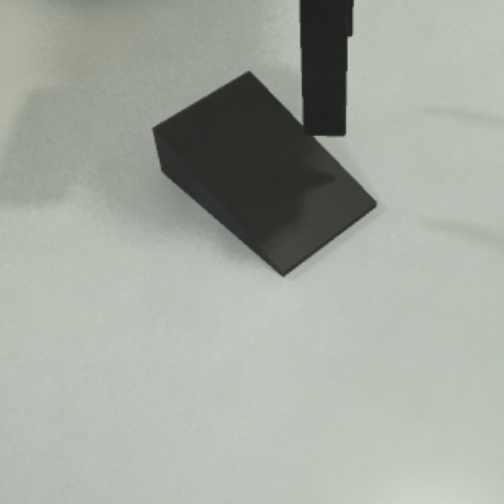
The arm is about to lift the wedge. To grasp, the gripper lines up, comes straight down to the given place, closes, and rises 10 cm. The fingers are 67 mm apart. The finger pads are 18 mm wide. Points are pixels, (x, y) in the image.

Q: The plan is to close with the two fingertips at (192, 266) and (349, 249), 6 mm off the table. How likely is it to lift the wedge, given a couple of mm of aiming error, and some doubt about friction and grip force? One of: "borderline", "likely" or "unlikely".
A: unlikely
